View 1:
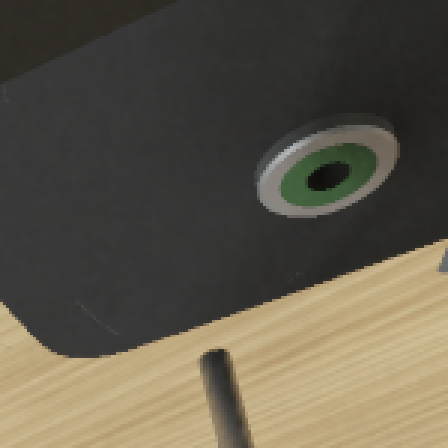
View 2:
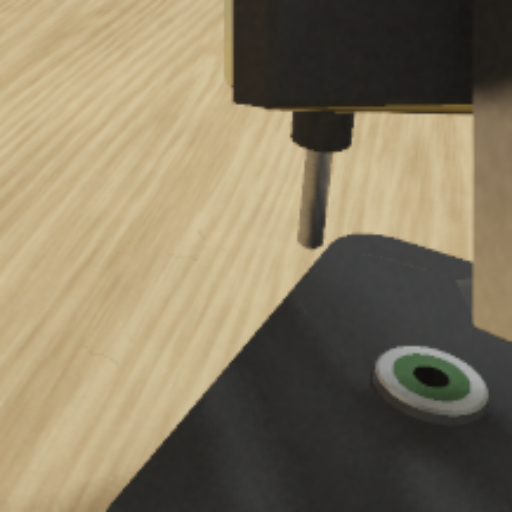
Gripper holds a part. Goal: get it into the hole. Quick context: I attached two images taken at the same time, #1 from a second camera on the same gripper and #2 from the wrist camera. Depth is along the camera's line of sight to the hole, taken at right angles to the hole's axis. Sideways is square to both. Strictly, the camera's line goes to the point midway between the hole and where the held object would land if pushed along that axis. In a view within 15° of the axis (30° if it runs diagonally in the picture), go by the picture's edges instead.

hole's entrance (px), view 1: [328, 176]
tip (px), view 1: [213, 354]
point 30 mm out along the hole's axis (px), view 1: [395, 445]
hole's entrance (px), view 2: [431, 376]
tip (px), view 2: [309, 244]
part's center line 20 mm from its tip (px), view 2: [322, 127]
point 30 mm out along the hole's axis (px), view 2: [471, 165]
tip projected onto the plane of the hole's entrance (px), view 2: [308, 257]
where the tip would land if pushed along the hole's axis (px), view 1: [209, 338]
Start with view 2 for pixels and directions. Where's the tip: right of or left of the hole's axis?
left
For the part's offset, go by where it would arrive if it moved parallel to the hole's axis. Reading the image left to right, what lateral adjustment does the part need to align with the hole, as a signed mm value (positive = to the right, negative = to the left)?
+19 mm
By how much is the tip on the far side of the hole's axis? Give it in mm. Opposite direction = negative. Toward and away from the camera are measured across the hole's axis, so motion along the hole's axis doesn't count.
24
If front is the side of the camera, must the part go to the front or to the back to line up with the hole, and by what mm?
To the front, 24 mm.
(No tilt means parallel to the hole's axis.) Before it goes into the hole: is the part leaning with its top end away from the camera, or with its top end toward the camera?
toward
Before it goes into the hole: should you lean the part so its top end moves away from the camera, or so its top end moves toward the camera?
away
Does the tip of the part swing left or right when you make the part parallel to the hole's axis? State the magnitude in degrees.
left, 1°
